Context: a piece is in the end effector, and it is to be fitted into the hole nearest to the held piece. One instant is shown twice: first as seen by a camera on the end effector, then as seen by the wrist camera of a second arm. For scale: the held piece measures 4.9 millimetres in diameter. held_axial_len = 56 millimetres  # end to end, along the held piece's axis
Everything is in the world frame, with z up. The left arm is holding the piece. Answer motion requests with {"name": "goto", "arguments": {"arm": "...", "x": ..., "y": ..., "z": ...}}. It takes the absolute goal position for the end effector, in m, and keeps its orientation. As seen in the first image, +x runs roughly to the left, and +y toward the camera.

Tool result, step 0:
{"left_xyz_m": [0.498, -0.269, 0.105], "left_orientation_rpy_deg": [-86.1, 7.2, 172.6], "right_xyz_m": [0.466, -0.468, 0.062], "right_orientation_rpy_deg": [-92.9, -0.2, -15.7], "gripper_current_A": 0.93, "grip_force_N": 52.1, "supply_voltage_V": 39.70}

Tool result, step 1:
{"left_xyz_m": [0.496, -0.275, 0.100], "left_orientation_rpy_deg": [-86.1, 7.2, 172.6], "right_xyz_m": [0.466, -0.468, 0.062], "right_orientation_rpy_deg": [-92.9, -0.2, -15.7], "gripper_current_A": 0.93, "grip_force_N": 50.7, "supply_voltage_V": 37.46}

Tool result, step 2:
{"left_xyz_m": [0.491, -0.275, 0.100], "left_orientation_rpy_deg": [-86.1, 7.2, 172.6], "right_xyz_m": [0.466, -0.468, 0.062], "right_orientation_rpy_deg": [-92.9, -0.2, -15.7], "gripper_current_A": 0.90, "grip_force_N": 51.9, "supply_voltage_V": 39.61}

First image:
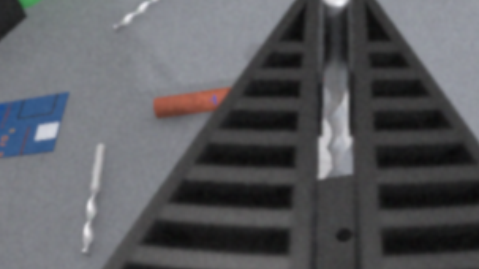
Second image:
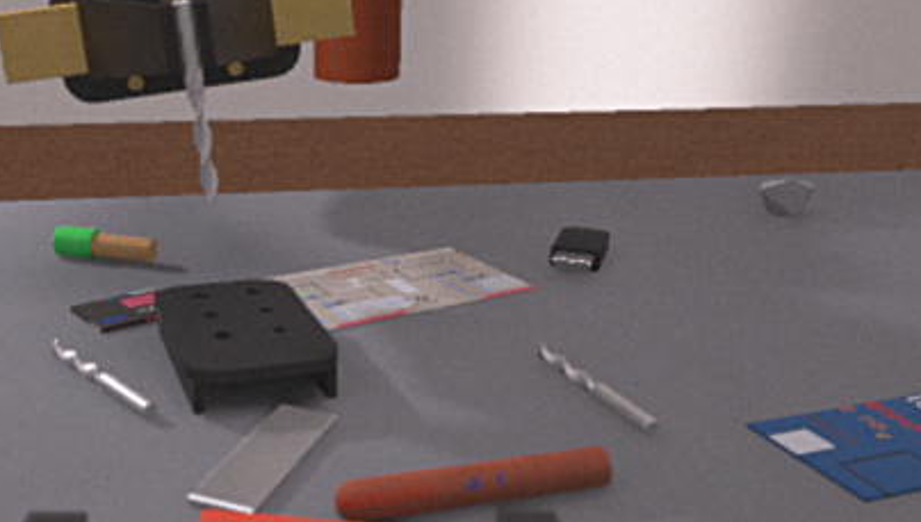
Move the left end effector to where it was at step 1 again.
{"name": "goto", "arguments": {"arm": "left", "x": 0.496, "y": -0.275, "z": 0.100}}
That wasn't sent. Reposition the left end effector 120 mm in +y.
{"name": "goto", "arguments": {"arm": "left", "x": 0.491, "y": -0.155, "z": 0.100}}
